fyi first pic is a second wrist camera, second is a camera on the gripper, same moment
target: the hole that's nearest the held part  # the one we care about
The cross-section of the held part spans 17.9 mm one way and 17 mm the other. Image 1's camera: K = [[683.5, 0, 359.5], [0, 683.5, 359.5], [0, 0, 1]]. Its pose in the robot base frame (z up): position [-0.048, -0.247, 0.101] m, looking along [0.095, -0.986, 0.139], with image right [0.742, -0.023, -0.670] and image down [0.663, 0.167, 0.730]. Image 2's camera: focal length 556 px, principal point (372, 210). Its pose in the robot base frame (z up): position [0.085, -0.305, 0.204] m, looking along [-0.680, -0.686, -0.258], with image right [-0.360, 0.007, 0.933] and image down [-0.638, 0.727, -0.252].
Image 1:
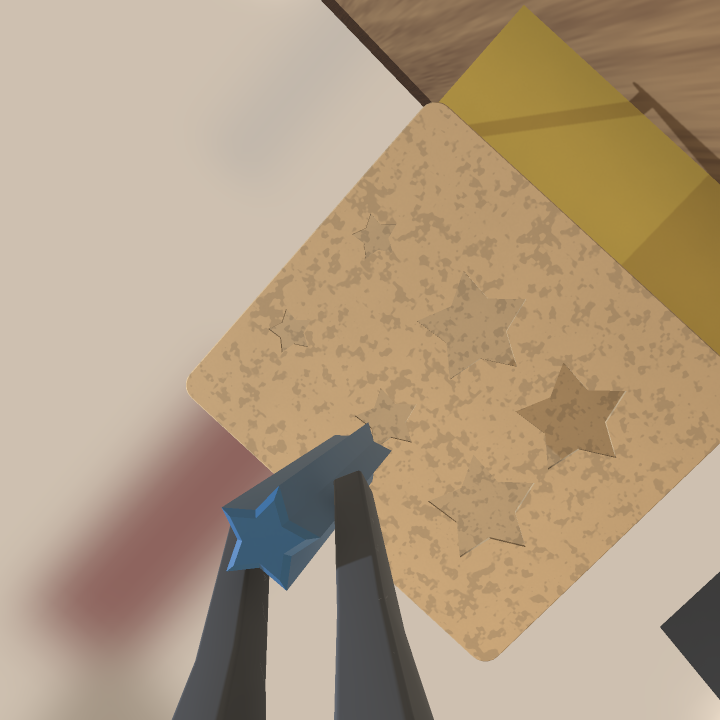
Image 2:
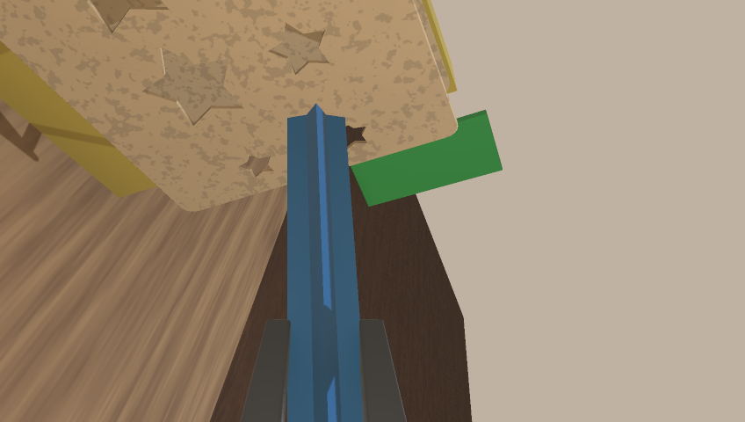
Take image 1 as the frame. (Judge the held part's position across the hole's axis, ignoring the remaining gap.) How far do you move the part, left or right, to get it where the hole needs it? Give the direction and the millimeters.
5.7 mm right

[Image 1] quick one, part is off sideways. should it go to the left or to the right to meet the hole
to the right

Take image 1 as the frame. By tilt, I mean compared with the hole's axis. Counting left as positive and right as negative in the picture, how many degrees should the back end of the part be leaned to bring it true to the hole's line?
-5°

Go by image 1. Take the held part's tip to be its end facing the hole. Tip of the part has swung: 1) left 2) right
2

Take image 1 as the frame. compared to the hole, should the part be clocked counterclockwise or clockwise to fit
counterclockwise

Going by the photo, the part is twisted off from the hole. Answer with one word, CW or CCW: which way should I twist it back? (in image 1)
CCW

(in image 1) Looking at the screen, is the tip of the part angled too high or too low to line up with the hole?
Too low

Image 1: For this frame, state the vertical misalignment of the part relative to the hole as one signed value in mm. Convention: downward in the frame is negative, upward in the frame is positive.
-2.6 mm

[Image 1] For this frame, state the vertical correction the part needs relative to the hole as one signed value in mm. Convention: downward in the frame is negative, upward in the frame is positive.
+2.6 mm
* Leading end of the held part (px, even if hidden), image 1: (361, 451)
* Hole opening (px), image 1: (387, 420)
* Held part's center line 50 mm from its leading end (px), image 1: (324, 485)
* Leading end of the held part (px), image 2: (316, 121)
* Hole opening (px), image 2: (300, 49)
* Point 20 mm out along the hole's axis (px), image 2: (298, 85)
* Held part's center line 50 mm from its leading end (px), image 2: (321, 262)
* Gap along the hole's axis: 37.4 mm
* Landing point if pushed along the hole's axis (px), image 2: (318, 49)
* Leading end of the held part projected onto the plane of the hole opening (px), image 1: (371, 427)
